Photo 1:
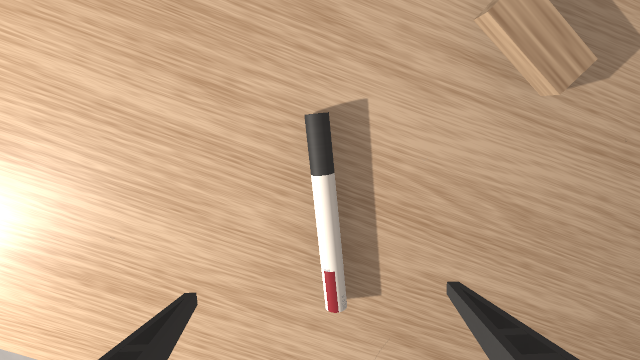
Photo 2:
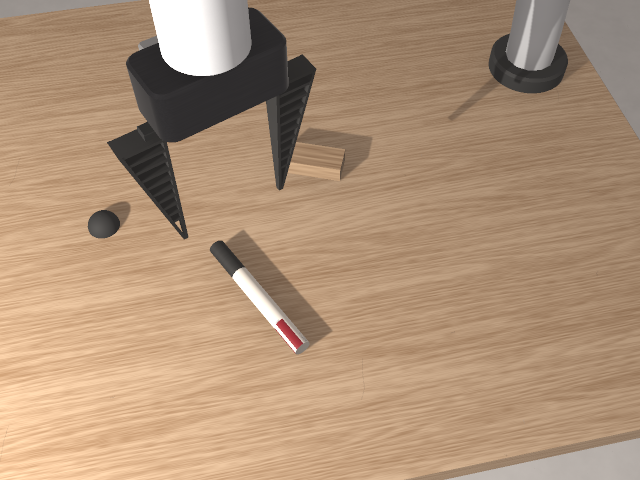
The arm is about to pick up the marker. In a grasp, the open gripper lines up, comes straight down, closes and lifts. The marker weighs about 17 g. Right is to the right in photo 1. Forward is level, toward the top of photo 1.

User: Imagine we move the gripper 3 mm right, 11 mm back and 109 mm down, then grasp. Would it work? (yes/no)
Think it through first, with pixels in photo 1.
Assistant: Open fingertips: (260, 224) and (387, 219)
Their height above the table: 20 mm
Way in: clear.
Between the pads: nothing. They close 4 mm short of it.
Answer: no
